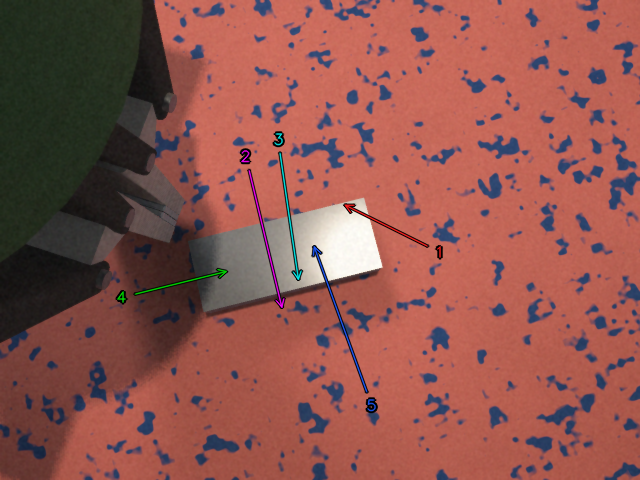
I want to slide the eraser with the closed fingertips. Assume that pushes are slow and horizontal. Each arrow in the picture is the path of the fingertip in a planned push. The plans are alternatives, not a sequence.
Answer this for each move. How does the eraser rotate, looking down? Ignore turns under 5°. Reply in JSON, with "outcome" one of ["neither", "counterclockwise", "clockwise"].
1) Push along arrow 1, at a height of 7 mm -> {"outcome": "counterclockwise"}
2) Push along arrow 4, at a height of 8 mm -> {"outcome": "neither"}
